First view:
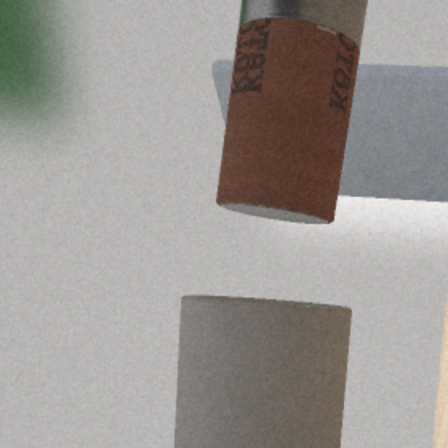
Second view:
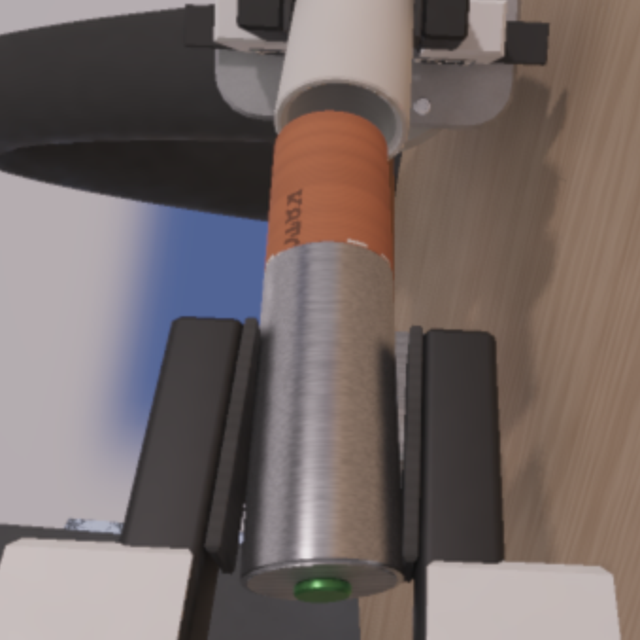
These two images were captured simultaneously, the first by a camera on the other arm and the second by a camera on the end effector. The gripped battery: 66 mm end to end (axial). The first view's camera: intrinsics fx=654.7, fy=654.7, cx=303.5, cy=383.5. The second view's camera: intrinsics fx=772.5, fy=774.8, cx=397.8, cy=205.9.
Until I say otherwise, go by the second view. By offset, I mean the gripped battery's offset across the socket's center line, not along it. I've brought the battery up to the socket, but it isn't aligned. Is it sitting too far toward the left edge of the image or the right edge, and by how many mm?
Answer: The left edge, 1 mm
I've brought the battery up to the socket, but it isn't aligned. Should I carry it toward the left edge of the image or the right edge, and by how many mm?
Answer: The right edge, 1 mm
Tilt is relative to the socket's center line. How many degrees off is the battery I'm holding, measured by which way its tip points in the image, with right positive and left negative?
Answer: -4°
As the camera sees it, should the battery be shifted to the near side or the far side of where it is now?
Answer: the far side
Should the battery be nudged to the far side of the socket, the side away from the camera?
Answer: Yes
